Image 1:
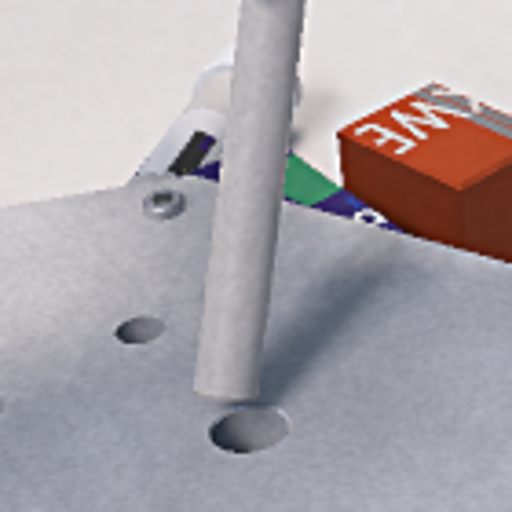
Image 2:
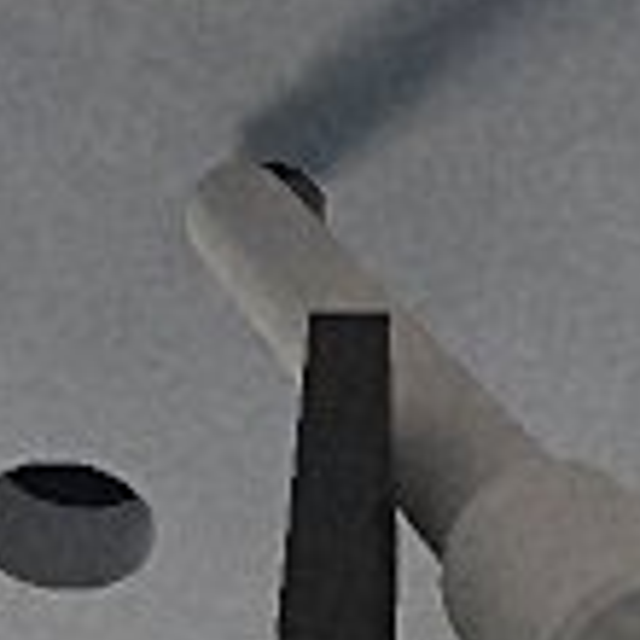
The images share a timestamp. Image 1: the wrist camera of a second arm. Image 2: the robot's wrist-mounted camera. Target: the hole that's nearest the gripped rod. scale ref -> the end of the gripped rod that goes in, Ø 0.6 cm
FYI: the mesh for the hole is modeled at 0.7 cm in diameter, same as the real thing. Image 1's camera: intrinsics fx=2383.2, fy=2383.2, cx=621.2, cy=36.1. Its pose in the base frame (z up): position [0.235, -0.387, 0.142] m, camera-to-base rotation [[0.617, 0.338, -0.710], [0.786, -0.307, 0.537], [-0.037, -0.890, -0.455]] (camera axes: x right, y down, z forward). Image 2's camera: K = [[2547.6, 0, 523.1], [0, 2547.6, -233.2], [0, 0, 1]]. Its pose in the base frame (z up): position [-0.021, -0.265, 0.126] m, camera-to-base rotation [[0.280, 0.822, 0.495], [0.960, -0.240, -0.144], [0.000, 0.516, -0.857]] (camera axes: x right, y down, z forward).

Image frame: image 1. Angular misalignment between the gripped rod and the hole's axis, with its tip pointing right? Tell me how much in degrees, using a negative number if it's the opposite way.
-15
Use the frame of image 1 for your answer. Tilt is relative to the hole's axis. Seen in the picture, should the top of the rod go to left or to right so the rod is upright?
left
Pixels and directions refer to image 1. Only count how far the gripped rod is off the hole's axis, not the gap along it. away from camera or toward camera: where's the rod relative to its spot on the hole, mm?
away from camera, 1.9 mm
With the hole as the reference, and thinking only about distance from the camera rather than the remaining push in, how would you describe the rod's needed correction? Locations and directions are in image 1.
Closer to the camera
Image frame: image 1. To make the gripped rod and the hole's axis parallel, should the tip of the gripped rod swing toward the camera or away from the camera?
away
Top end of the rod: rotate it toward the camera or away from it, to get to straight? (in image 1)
Toward
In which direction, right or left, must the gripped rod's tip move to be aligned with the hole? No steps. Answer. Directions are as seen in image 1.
right
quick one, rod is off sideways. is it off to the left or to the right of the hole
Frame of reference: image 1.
to the left
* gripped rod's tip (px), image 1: (225, 398)
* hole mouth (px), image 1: (249, 428)
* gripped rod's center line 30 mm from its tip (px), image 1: (264, 76)
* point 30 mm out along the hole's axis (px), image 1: (212, 145)
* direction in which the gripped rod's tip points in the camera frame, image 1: [-0.11, 0.99, -0.06]
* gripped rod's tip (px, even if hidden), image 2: (235, 210)
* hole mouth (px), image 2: (267, 211)
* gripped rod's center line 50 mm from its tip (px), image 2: (512, 528)
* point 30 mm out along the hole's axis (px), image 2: (214, 623)
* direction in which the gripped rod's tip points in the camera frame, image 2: [-0.32, -0.08, 0.94]
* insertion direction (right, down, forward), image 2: [0.00, -0.52, 0.86]
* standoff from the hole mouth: 2.4 mm
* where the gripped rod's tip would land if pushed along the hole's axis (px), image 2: (239, 183)
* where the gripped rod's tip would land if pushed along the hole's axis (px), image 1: (228, 419)
